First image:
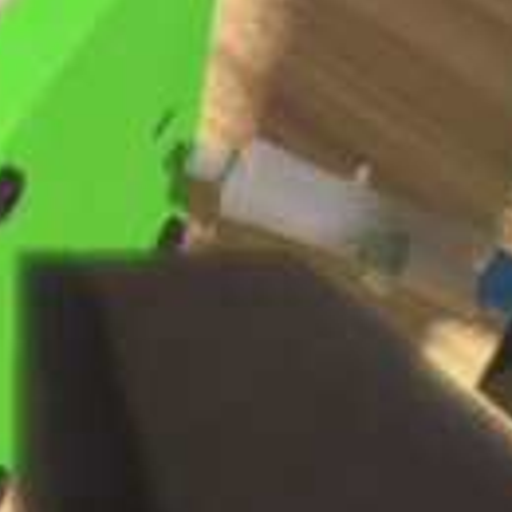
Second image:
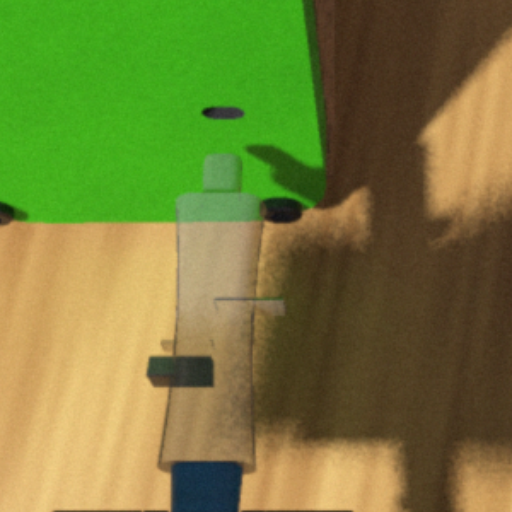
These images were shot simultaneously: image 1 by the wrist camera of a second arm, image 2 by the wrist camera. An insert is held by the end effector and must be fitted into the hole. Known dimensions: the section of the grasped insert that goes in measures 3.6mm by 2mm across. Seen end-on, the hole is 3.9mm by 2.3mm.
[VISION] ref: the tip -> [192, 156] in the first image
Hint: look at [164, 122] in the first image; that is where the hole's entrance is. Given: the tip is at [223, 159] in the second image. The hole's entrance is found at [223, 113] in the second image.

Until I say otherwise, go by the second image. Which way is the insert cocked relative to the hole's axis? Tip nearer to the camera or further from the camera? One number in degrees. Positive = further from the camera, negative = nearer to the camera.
8
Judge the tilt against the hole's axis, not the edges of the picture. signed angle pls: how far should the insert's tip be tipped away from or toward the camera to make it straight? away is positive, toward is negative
-8°
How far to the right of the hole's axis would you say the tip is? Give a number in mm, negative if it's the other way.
0.2
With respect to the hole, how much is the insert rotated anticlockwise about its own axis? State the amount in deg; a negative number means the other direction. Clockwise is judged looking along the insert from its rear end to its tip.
-1
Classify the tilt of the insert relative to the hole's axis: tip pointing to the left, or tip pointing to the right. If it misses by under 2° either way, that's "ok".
ok
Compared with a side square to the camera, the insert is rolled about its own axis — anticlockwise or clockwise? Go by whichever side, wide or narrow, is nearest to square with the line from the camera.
anticlockwise
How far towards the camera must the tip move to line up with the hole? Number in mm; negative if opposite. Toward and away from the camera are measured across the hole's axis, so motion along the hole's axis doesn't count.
2.6
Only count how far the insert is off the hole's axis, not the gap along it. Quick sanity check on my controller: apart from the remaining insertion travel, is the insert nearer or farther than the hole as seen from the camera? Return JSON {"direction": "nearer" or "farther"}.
{"direction": "farther"}
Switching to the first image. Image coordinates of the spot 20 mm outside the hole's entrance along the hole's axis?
[354, 218]
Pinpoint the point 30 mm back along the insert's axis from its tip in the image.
[491, 278]
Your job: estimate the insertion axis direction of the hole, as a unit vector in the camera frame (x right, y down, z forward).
[-0.82, -0.39, 0.40]
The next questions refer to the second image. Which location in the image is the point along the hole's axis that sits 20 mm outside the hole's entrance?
[216, 321]
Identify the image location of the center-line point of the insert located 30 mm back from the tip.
[207, 470]
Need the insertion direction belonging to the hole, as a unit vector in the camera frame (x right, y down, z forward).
[0.00, -0.97, 0.22]
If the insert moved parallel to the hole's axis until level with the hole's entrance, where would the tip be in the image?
[224, 125]
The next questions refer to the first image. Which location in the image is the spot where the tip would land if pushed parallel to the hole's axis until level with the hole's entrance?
[160, 140]
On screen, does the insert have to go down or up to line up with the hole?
Up
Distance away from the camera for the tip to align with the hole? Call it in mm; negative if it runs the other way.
-2.0
